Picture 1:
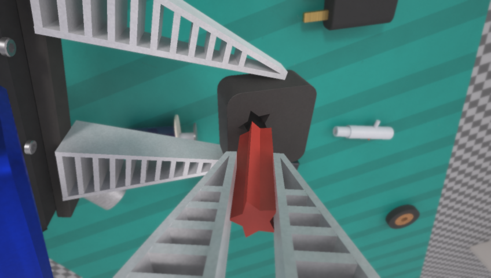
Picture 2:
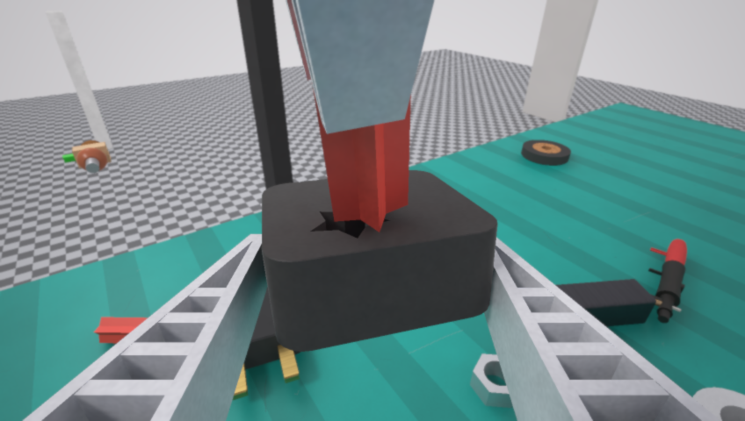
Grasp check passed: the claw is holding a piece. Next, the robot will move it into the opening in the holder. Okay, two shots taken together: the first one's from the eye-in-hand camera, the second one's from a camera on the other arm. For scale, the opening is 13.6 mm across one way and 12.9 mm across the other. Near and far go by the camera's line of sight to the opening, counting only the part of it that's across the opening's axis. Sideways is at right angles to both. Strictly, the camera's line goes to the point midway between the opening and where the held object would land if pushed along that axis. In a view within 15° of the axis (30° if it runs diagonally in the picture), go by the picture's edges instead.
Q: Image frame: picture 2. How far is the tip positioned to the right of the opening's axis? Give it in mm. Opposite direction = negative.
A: 3.5
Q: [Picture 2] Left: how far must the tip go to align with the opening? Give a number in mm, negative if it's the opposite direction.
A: 3.5
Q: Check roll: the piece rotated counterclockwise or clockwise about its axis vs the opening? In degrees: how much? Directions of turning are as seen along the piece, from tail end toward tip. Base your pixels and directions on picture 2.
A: 0 degrees
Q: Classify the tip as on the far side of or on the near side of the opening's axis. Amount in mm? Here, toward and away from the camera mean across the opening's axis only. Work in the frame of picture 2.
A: 0.6 mm to the far side
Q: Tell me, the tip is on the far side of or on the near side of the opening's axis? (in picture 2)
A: far side
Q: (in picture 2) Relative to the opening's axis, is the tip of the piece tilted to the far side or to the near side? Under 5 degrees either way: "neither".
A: far side
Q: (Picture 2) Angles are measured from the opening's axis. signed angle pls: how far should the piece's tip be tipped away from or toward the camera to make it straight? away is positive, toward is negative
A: -21°
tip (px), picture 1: [256, 136]
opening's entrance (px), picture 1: [255, 125]
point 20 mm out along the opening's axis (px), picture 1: [275, 157]
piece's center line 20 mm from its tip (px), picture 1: [256, 167]
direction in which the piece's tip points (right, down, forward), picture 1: [0.05, -0.50, 0.86]
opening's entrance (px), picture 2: [348, 220]
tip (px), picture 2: [368, 204]
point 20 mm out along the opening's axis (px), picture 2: [340, 99]
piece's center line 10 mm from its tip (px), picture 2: [365, 156]
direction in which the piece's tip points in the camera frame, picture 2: [0.05, 0.72, 0.69]
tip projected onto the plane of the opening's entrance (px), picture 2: [369, 218]
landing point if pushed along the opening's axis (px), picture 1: [254, 132]
